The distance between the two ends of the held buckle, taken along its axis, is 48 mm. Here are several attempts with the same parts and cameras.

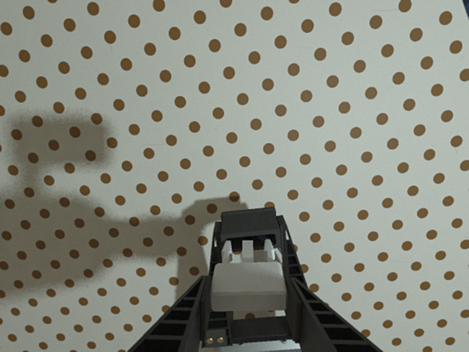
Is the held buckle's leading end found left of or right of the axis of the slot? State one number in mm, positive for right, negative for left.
-2.1
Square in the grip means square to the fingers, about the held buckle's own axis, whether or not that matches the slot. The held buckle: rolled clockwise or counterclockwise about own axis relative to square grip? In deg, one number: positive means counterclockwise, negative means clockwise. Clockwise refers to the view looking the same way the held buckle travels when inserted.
5
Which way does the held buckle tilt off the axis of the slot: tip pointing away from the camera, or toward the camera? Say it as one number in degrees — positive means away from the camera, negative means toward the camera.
4
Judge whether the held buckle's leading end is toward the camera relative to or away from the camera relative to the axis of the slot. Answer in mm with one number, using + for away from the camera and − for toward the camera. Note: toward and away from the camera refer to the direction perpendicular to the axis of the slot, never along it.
1.1
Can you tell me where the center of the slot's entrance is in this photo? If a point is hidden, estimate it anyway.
(250, 241)
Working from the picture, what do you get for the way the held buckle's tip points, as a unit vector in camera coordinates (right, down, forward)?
[0.05, -0.27, 0.96]

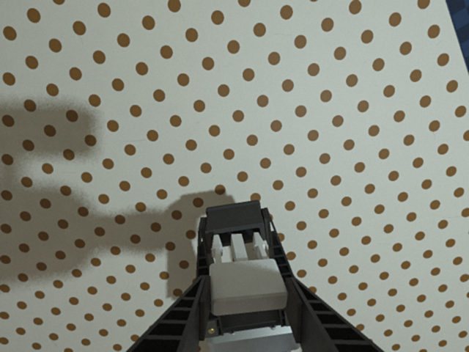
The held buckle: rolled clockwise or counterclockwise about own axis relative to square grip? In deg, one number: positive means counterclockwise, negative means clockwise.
0
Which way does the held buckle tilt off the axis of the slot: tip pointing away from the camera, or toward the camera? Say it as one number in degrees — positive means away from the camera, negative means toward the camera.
-1
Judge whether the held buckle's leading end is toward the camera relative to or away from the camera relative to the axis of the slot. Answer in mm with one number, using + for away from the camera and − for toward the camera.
-2.1
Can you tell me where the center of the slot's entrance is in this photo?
(235, 236)
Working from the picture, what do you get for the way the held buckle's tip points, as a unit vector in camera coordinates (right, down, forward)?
[-0.13, -0.40, 0.91]
